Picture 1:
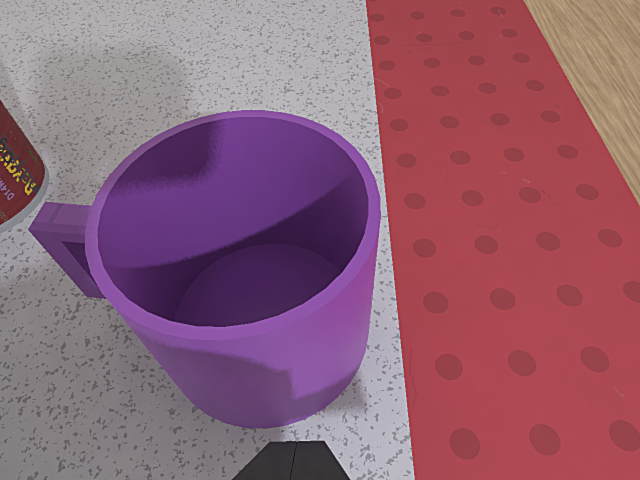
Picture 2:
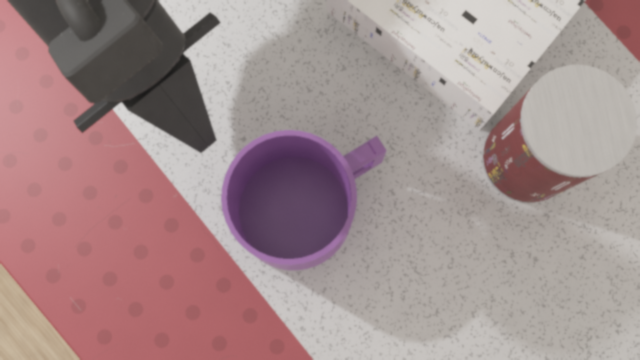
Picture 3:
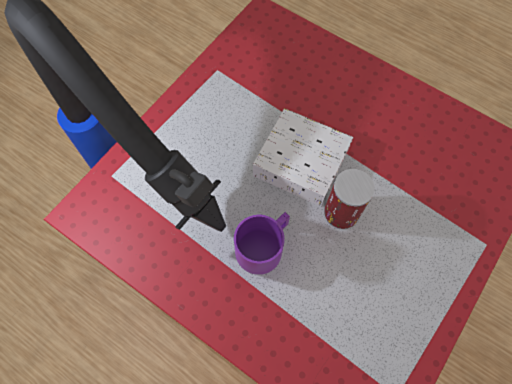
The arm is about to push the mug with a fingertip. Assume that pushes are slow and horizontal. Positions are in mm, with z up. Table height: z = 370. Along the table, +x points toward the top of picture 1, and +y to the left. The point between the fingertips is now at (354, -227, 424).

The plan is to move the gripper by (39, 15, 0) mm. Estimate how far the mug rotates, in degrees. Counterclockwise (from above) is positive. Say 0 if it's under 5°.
0

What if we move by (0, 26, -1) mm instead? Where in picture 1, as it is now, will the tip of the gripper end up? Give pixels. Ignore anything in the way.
(194, 464)

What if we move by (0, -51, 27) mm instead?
(539, 433)

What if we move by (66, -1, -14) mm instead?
(309, 271)
